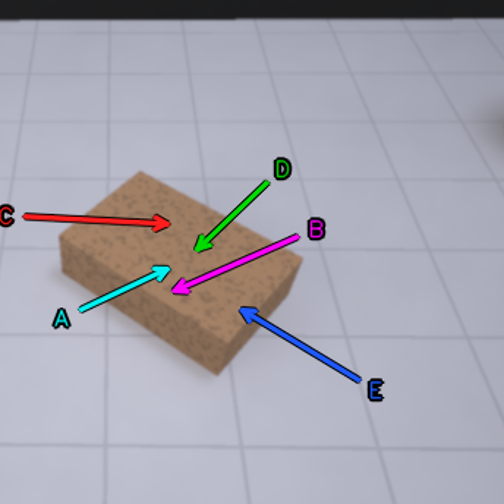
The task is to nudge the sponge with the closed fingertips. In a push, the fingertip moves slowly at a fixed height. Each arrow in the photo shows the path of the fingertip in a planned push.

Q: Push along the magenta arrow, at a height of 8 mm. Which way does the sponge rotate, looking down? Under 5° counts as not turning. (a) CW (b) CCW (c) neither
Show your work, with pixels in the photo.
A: The push goes from [297, 236] to [174, 290].
In the photo, it goes mostly left.
The center of mass is at [175, 265]. Projected to the push's height, it's at [174, 273].
The push's line passes below the center of mass.
Pushing left, below the center of mass, turns it clockwise.
Answer: a
